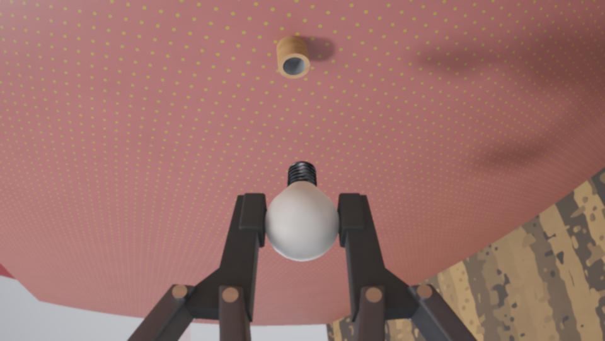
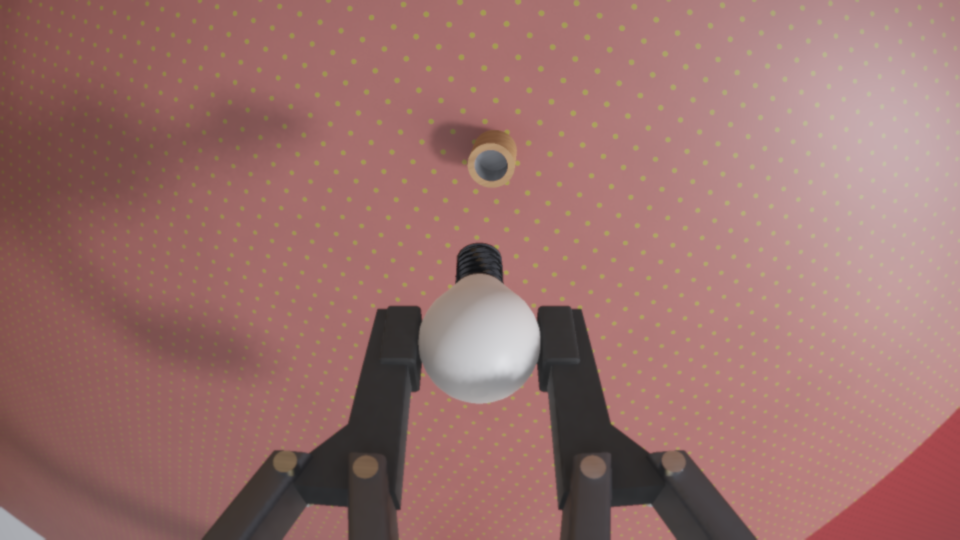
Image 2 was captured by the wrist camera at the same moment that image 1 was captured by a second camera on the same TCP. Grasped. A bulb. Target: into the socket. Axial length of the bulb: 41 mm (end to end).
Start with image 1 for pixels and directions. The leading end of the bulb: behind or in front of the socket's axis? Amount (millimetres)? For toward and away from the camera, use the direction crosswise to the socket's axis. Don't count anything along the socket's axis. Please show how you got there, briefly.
Image 1: leading end at (302,171), socket at (294,66)
Image 2: leading end at (479,259), socket at (491,165)
Let g be the gap along the axis, d the offset away from image 1's camera, and s the offset to the right in image 1
s ≈ -2.9 mm
In image 1 it looks 42.4 mm out along the axis: 0.6 g + 0.8 d + 0.01 s = 42.4
In image 2 it looks 23.6 mm out along the axis: 0.34 g - 0.89 d + 0.28 s = 23.6
Solving: g = 71.1 mm, d = -0.3 mm
=> In front, 0.3 mm
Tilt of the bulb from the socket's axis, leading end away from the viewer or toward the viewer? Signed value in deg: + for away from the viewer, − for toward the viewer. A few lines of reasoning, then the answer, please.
If it were straight, the bulb would be seen about 55° from end-on
It's seen about 43° from end-on
Its tail end leans 55 - 43 = 12° toward the viewer, so its leading end points away from the viewer
=> 12
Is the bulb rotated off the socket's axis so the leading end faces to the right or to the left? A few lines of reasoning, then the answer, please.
Leading end at (302,171)
30 mm back along its center line: (302,229)
If it were straight, that would be at (310,237)
The difference has a component of 7.0 px to the left
At about 2.79 px/mm, that's 7.0 / 2.79 = 2.5 mm
Its tail end leans asin(2.5 / 30) = 5° that way, so its leading end points to the right
=> Right
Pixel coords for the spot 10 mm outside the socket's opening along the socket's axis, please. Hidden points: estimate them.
(295,77)
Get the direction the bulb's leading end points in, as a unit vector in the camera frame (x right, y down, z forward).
[0.00, -0.68, 0.73]
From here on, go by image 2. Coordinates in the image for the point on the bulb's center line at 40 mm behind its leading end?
(479,389)
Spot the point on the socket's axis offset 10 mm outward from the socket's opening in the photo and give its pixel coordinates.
(488,175)
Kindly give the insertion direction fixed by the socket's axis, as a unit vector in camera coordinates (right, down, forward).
[0.10, -0.51, 0.85]
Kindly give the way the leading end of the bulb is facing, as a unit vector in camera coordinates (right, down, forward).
[0.00, -0.68, 0.73]
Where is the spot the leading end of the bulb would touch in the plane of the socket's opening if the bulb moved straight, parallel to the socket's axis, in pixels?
(499,166)
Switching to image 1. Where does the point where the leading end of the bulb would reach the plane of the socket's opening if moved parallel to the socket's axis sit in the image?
(288,66)
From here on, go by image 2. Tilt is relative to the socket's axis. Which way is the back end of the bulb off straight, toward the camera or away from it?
Away from the camera, by 11°.
